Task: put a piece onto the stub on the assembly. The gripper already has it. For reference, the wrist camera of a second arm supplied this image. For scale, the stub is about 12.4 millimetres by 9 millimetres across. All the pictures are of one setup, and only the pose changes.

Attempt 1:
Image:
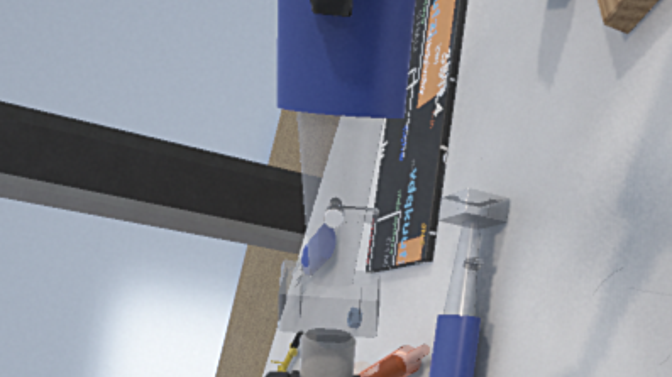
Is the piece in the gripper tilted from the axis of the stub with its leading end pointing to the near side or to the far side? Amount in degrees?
0°
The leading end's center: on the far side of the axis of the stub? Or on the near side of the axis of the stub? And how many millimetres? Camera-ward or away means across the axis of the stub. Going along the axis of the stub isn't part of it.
0.0 mm
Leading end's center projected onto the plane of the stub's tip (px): (328, 335)

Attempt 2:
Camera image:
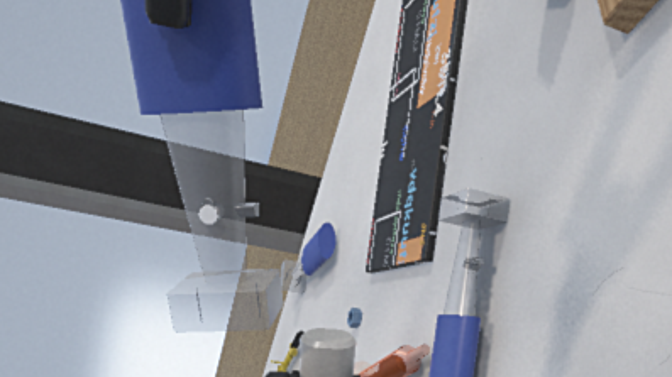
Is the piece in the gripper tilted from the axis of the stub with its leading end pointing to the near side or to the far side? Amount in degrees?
5° to the near side
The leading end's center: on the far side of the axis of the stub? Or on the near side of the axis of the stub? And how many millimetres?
3.7 mm to the far side
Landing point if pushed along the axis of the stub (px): (231, 326)

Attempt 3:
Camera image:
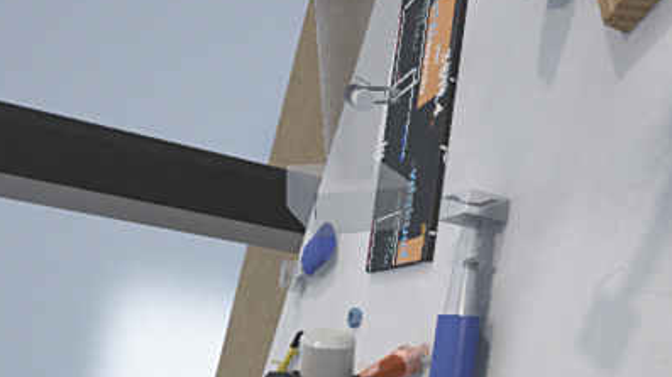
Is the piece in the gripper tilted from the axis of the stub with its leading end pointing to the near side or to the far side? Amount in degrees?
6° to the far side
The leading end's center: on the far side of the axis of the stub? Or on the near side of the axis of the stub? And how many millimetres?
0.1 mm to the near side
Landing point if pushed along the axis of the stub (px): (339, 336)

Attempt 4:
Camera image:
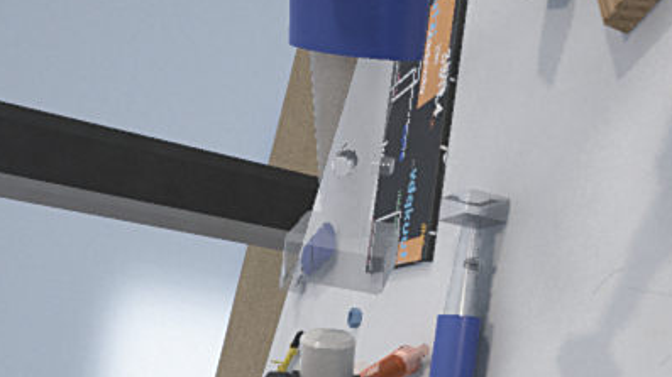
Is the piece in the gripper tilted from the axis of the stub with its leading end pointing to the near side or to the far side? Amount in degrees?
7° to the far side
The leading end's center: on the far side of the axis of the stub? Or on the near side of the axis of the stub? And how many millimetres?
1.3 mm to the far side
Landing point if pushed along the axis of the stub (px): (338, 333)

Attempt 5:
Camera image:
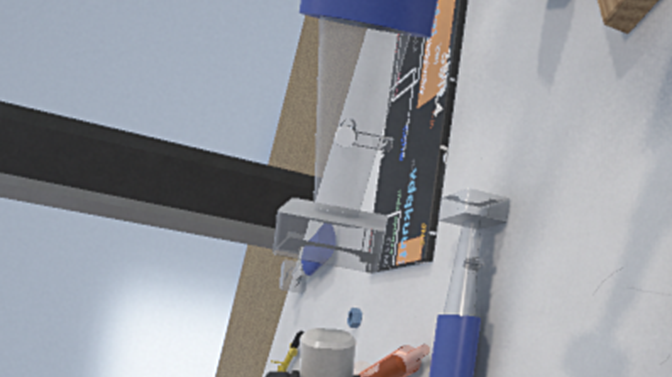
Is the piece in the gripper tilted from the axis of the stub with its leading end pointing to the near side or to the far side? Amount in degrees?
4° to the near side
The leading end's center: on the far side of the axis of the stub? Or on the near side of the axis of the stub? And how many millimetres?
2.1 mm to the near side
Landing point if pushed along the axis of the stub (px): (325, 339)
